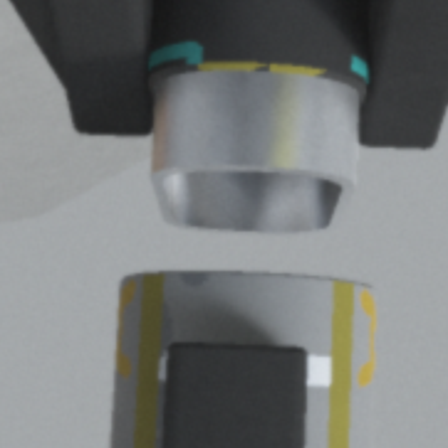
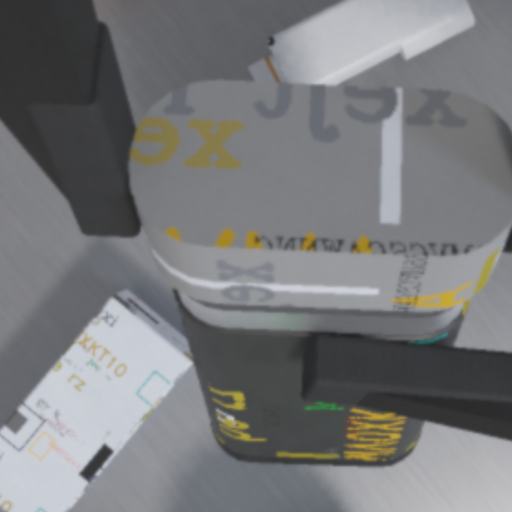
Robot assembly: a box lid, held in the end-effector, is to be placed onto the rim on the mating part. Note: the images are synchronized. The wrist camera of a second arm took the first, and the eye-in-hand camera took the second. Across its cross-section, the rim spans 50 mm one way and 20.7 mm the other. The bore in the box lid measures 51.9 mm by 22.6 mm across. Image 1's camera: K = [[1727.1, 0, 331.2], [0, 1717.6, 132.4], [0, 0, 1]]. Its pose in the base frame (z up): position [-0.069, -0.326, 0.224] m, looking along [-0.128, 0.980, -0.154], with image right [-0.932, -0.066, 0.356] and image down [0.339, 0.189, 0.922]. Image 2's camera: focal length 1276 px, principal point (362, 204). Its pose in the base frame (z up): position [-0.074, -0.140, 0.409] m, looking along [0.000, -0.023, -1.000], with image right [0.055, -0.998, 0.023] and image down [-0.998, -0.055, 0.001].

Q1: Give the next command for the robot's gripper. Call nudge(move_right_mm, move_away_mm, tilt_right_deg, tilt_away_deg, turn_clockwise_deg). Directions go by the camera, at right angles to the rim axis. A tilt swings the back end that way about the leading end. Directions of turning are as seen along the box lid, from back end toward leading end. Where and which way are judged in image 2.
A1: nudge(0.0, 0.0, 0, 0, 0)
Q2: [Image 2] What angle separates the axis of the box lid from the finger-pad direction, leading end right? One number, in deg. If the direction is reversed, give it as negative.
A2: 0
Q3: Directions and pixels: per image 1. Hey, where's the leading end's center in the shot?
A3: (248, 299)
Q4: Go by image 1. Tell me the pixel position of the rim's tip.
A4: (252, 205)
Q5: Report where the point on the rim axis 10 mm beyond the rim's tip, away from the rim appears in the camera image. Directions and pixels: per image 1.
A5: (248, 295)
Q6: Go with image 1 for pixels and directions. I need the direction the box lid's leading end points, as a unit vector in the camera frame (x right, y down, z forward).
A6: [0.04, -0.98, 0.19]
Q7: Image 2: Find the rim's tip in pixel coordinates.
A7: (323, 254)
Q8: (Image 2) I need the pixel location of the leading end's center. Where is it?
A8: (324, 231)
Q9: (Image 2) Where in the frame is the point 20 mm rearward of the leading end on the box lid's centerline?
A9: (326, 179)
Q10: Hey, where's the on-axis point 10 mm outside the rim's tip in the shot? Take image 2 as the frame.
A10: (324, 231)
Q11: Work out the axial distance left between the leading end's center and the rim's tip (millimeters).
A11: 10 mm
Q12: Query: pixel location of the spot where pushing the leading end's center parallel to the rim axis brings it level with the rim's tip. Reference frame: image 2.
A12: (323, 254)
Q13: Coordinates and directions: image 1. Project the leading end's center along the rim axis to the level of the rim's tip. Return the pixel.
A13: (252, 205)
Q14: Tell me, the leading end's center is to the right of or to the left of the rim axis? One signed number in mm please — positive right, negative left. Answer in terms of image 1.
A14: 0
